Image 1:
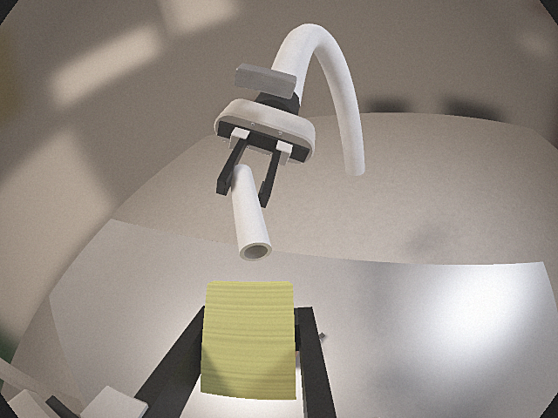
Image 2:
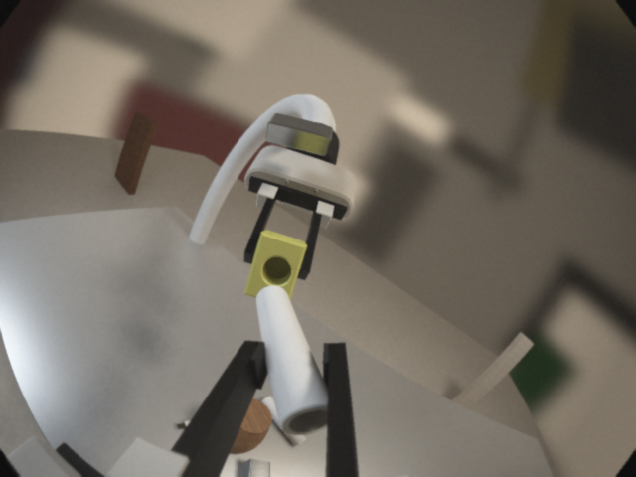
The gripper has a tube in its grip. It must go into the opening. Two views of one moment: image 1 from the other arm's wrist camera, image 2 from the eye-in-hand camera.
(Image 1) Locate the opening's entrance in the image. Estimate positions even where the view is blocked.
(254, 293)

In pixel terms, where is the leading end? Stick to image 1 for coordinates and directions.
(255, 252)

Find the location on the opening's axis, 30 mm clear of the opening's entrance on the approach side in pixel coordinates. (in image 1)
(256, 247)

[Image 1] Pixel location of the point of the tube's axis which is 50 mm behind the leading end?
(246, 204)

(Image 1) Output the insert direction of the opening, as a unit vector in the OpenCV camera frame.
[0.01, 0.81, -0.59]

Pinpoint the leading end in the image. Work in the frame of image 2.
(272, 300)

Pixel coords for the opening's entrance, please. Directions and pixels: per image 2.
(276, 271)

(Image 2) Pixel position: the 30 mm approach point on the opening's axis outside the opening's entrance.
(274, 280)

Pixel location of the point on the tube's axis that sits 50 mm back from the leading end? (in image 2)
(285, 345)

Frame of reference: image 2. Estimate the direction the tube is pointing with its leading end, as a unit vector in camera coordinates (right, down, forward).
[-0.30, -0.26, 0.92]

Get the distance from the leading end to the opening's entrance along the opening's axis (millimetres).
33.1 mm

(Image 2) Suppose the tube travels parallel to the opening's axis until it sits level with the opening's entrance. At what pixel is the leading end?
(274, 287)

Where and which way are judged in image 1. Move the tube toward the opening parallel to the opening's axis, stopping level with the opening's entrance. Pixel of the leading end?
(254, 298)

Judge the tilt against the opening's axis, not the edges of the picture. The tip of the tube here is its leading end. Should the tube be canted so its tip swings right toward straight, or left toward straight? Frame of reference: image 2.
Right

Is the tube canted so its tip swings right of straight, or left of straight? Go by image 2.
Left

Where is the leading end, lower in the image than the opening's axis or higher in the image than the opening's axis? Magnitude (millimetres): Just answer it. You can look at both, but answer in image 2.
Lower, 13.9 mm

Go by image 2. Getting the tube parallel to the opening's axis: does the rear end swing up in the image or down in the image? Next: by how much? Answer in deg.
Up, 11.8 degrees

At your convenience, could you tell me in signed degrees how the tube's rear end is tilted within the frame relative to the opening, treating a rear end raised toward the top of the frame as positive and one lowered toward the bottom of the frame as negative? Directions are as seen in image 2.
-11.8°

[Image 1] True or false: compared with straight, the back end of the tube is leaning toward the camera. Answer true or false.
false

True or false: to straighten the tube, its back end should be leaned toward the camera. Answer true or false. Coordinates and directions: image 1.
true
